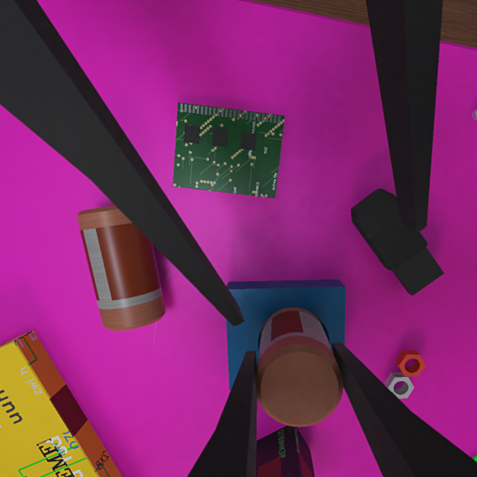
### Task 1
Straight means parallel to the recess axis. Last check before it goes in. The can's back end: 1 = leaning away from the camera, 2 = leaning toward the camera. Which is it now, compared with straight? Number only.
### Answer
2
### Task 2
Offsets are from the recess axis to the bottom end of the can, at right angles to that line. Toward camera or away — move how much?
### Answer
5 mm away from the camera.
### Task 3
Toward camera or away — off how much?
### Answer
5 mm toward the camera.
